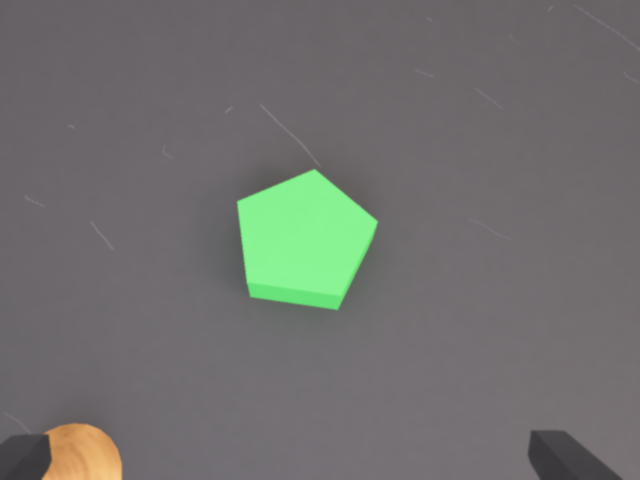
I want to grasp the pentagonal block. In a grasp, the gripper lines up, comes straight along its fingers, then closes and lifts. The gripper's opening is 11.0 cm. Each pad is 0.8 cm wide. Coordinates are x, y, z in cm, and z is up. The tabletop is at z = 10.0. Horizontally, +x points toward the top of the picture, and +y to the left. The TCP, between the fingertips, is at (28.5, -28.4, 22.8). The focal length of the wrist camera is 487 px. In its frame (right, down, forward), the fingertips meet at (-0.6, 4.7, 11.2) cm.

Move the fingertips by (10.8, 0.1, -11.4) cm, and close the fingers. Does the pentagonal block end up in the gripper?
Yes.

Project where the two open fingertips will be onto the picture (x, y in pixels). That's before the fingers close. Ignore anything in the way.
(195, 241) and (399, 243)

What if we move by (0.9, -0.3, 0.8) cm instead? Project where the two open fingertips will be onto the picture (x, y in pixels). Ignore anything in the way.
(57, 401) and (549, 398)
